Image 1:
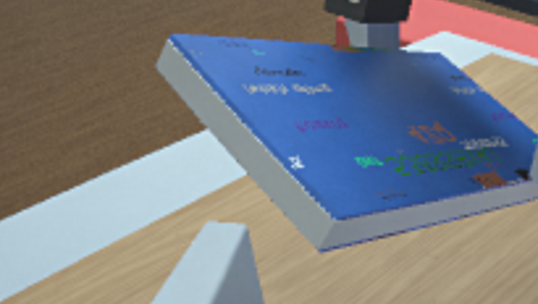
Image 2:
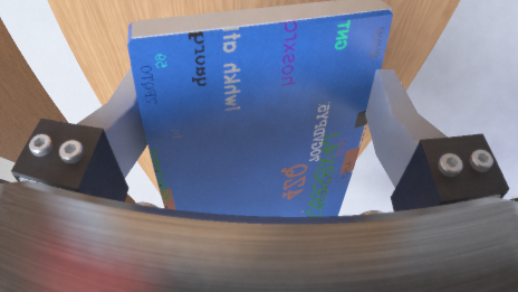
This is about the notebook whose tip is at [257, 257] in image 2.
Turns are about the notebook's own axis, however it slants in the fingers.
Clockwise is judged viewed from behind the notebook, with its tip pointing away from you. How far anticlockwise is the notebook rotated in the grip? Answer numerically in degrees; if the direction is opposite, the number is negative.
19
